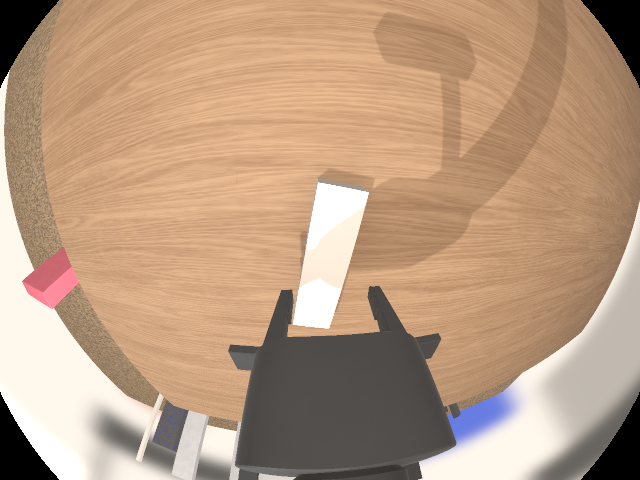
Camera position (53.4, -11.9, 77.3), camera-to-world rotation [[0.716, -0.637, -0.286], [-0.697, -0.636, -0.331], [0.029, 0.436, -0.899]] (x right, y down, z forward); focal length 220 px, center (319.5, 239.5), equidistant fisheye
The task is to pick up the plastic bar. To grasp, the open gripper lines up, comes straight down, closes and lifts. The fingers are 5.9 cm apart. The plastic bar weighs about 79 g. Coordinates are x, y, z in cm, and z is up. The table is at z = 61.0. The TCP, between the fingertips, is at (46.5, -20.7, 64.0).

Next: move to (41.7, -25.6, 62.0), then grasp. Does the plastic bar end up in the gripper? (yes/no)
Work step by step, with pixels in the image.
Open fingertips: (299, 332) and (355, 329)
Their height above the table: 1.0 cm
Way in: clear.
Between the pads: nothing. They close 0.9 cm to the side of it.
Answer: no
